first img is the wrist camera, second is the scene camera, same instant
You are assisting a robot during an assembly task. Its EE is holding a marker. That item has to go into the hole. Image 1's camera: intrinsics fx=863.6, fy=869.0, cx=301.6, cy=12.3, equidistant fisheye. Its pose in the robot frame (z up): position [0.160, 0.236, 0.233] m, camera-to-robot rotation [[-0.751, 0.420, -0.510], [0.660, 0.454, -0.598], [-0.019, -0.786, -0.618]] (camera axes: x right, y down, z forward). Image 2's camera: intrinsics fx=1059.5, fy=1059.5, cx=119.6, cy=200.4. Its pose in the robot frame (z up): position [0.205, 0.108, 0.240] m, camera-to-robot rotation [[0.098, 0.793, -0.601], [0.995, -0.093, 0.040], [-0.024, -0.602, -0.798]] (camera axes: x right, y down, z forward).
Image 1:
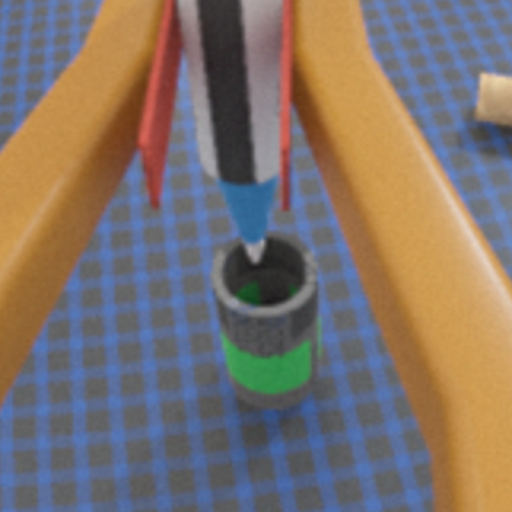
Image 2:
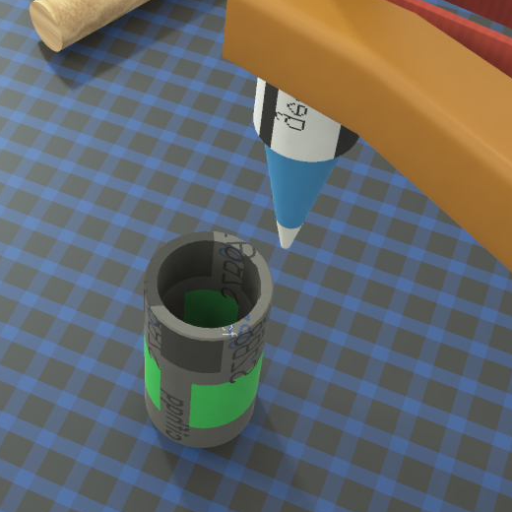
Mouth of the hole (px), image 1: (264, 271)
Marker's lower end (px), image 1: (255, 259)
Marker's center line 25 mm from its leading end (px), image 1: (248, 184)
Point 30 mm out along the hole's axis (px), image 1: (257, 195)
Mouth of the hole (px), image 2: (208, 283)
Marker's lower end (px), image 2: (285, 244)
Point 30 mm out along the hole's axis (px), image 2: (215, 196)
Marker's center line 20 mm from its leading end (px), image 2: (297, 177)
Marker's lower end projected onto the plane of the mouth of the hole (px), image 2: (272, 319)
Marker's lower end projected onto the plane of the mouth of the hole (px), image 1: (262, 323)

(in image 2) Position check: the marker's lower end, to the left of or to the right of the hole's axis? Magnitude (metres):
Right, 0.0139 m

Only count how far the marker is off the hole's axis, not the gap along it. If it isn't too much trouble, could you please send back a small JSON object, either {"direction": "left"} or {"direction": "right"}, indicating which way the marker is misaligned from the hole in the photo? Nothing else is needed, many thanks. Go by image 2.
{"direction": "right"}

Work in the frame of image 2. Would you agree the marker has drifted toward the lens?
Yes

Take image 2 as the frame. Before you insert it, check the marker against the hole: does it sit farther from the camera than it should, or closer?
Closer

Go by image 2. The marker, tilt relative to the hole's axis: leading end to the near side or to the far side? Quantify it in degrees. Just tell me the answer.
0 degrees
